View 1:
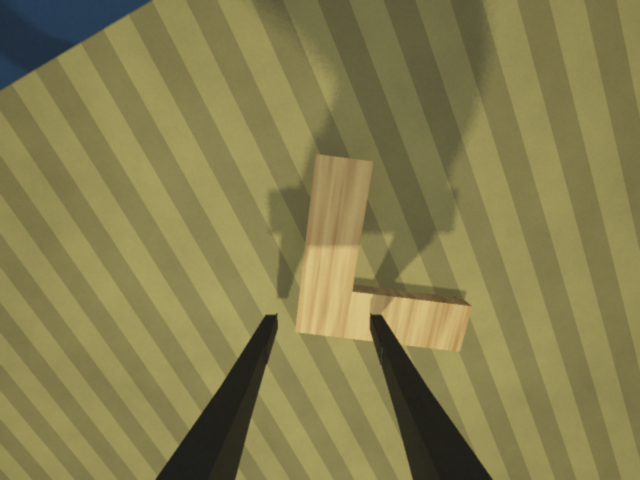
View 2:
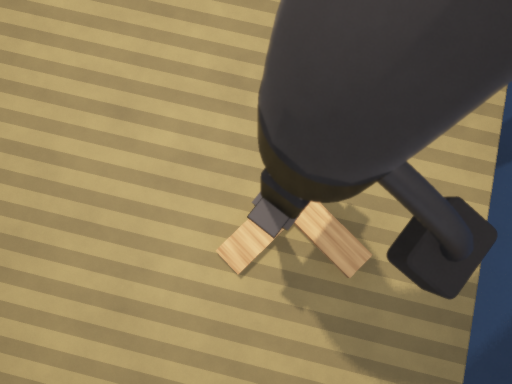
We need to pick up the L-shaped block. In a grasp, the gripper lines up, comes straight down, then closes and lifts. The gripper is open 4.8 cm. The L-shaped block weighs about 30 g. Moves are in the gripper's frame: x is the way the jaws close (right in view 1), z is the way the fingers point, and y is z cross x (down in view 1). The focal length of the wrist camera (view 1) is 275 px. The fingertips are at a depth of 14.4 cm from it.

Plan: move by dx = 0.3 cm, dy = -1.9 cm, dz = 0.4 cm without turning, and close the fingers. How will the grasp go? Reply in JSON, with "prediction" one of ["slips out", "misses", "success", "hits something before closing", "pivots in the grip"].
{"prediction": "misses"}
